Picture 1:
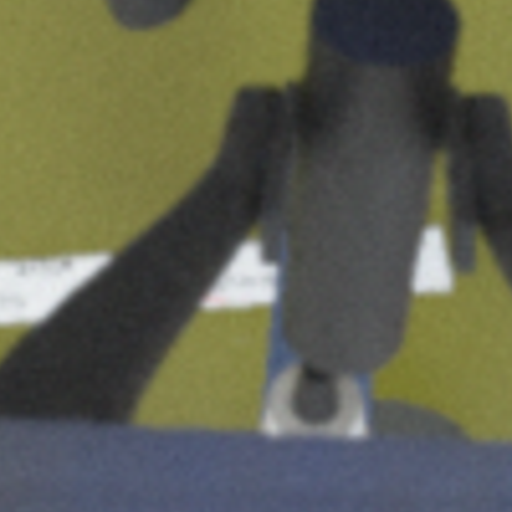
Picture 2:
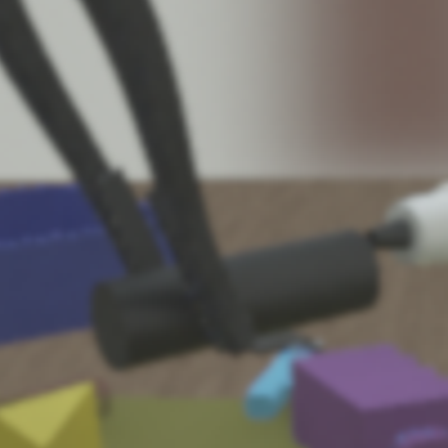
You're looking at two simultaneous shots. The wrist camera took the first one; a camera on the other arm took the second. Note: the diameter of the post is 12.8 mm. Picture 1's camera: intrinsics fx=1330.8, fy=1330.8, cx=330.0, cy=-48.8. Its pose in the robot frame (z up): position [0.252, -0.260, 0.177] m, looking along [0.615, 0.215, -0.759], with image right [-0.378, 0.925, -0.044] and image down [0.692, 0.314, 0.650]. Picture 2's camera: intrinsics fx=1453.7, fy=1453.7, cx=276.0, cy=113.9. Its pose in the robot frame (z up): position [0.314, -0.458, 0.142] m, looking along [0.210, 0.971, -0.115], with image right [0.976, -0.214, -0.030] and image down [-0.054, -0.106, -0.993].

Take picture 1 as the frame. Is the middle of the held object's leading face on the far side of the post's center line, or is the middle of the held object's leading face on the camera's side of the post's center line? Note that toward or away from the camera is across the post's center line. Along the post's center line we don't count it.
far side

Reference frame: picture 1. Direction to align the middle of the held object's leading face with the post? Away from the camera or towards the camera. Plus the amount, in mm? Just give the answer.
towards, 6 mm

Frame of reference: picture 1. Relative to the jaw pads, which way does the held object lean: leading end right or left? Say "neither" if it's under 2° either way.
left

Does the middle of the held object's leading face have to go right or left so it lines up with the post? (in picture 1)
left

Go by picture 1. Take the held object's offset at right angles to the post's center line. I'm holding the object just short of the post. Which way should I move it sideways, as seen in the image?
Left.

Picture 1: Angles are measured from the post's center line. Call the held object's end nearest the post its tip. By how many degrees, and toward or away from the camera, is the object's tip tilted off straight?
3 degrees, toward the camera.

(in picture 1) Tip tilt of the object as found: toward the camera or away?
As found, the tip is tilted 3° toward the camera.

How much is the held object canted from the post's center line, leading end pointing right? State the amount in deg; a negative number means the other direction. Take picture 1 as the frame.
-3
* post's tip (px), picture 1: [316, 368]
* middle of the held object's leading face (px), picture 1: [343, 324]
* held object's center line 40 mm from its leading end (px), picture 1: [376, 84]
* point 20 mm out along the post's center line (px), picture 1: [321, 266]
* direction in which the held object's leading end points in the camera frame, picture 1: [-0.08, 0.79, 0.61]
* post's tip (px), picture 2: [370, 239]
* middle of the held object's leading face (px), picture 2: [358, 269]
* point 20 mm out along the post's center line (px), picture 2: [276, 255]
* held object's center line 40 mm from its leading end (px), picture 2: [159, 315]
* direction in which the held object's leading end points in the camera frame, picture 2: [0.86, -0.14, 0.49]
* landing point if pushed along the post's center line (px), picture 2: [361, 268]
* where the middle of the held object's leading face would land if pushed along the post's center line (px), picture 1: [342, 327]
